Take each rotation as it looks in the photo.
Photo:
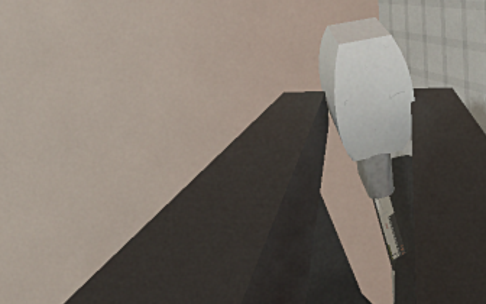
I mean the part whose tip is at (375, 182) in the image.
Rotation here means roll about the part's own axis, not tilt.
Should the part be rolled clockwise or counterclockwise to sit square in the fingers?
Clockwise
